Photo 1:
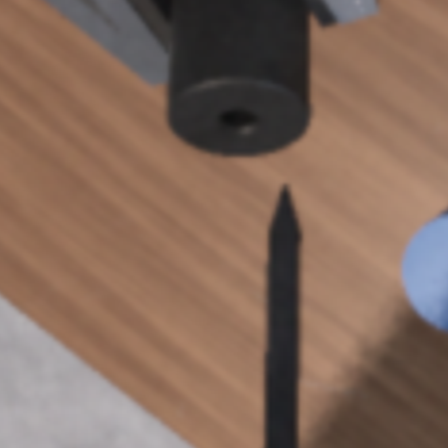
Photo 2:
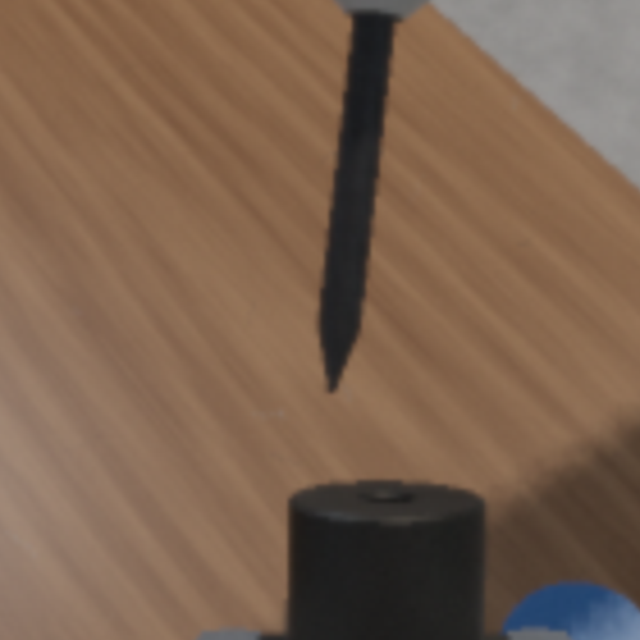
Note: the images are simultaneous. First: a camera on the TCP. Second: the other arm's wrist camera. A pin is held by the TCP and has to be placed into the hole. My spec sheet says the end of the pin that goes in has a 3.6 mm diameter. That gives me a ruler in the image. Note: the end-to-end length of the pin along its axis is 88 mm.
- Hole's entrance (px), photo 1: (238, 121)
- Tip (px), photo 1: (285, 184)
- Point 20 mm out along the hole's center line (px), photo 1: (236, 283)
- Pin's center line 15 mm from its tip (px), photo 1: (283, 317)
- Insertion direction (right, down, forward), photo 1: [-0.01, -0.86, 0.51]
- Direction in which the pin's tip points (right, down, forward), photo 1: [0.01, -0.93, 0.36]
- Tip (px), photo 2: (331, 393)
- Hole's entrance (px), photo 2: (387, 497)
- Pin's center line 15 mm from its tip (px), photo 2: (352, 212)
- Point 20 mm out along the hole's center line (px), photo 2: (391, 251)
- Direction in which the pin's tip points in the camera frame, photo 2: [-0.11, 0.99, -0.12]
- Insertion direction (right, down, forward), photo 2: [-0.02, 1.00, 0.02]
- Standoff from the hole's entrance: 8.2 mm
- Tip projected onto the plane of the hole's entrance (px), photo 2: (330, 491)
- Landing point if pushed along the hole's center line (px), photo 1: (285, 120)

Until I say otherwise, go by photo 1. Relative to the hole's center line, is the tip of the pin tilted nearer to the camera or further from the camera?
Nearer

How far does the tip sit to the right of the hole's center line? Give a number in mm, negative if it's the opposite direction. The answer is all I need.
+5.2

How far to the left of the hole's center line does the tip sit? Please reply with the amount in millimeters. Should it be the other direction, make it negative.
-5.2
